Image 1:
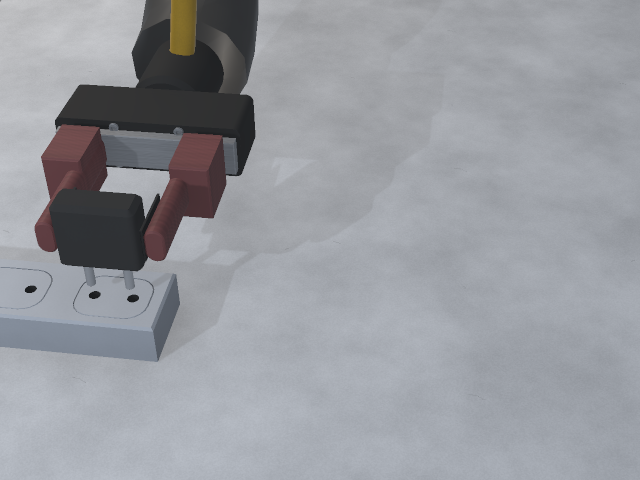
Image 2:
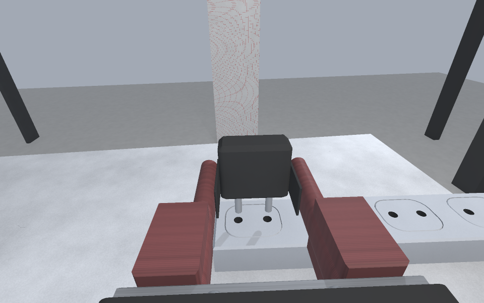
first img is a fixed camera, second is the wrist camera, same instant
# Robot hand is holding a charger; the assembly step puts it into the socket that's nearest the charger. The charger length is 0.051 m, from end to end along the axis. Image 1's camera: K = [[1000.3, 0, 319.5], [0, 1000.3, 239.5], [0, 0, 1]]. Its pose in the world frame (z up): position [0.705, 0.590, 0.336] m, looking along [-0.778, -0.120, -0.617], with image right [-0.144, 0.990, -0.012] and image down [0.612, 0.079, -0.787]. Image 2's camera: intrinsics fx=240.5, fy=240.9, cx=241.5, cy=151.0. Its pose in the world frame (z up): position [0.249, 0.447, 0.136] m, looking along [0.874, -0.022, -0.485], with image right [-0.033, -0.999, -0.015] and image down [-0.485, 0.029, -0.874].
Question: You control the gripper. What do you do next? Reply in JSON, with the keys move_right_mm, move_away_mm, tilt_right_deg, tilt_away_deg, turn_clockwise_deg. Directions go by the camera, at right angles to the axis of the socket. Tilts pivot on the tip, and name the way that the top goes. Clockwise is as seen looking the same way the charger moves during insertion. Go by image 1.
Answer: {"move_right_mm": 0.4, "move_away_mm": 0.0, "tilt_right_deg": 0, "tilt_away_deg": 0, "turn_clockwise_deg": 0}
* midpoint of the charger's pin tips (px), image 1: (111, 285)
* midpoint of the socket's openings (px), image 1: (113, 296)
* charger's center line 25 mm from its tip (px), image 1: (103, 244)
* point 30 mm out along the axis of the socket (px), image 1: (104, 247)
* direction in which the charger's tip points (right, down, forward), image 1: [0.01, 0.79, 0.62]
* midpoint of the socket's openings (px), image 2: (252, 219)
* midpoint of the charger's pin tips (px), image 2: (253, 211)
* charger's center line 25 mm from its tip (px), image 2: (253, 179)
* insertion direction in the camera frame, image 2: [0.01, 0.87, 0.49]
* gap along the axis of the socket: 7 mm
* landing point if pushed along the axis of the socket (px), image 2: (253, 219)
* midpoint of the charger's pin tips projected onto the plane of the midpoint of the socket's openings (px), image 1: (113, 296)
